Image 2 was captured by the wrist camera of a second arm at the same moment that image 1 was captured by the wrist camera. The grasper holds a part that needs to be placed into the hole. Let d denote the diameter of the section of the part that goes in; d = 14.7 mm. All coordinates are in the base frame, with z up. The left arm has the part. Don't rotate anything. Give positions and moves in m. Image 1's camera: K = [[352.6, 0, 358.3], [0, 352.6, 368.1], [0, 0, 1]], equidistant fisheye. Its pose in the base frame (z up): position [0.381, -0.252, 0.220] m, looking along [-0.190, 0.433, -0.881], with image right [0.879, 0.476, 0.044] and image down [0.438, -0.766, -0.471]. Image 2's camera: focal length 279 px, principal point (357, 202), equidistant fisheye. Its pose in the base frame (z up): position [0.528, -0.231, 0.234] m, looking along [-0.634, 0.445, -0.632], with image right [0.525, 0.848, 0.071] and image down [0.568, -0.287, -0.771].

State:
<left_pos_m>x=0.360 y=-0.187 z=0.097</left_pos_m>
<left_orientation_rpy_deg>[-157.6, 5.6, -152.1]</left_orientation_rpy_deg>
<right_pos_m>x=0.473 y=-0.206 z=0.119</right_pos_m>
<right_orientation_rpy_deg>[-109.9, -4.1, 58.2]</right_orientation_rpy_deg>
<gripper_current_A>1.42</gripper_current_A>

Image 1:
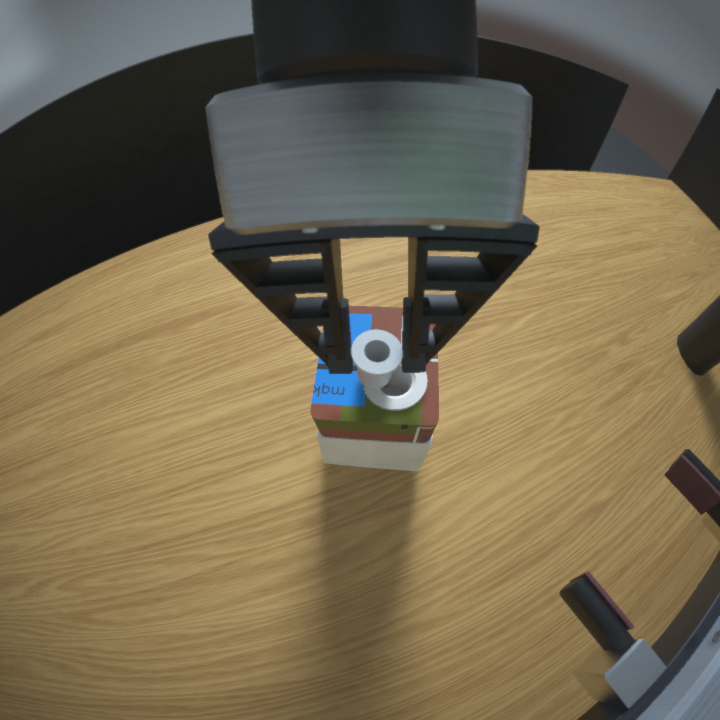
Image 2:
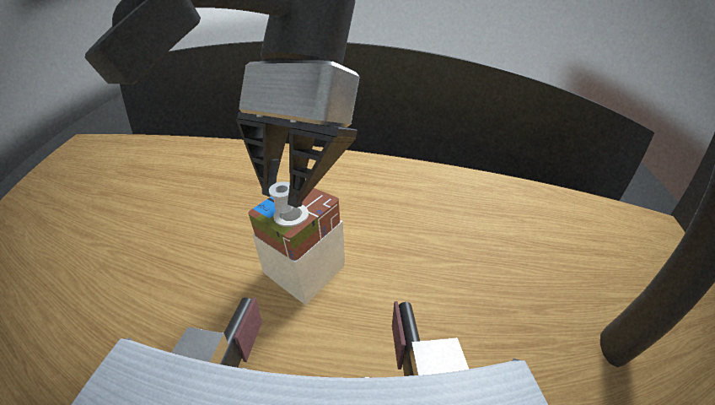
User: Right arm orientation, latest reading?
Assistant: [-109.9, -4.1, 58.2]

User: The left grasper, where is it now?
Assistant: x=0.360 y=-0.187 z=0.097

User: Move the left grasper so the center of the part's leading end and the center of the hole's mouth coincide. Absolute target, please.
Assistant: x=0.369 y=-0.185 z=0.096
